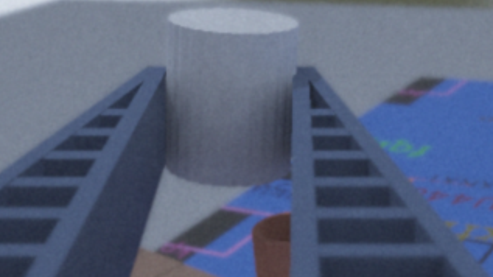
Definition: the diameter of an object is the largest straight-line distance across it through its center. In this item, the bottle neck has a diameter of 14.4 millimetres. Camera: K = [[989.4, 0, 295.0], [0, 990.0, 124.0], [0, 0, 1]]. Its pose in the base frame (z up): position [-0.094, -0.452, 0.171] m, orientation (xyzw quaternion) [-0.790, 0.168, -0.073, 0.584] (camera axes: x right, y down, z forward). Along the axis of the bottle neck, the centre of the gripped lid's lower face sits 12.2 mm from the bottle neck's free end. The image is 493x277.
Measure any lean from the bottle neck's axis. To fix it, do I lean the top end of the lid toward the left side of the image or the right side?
Left side
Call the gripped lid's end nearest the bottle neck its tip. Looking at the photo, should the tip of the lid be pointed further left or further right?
It should be pointed further right.
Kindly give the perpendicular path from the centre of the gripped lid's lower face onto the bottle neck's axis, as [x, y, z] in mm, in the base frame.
[9.4, -3.4, 0.0]
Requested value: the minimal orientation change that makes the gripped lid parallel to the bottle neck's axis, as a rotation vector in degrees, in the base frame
[-2, -8, 0]
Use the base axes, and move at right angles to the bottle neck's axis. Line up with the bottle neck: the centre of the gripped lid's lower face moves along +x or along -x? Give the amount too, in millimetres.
9.4 mm +x
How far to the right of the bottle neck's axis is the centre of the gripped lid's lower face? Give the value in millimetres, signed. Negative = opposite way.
-10.0
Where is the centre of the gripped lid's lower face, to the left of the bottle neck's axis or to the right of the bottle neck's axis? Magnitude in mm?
10.0 mm left
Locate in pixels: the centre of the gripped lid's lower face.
[227, 165]
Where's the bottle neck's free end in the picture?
[292, 226]
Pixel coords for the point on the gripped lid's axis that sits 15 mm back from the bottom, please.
[231, 79]
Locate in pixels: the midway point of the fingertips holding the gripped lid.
[231, 106]
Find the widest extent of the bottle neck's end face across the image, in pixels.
83
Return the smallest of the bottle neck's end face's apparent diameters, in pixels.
33
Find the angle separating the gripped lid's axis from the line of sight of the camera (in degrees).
71
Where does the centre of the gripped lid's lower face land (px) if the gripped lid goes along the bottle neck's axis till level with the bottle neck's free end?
[235, 231]
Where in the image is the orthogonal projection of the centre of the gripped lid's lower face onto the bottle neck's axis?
[286, 160]
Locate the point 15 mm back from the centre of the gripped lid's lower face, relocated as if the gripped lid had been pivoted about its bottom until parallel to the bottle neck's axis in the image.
[218, 80]
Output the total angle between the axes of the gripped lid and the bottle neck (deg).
8
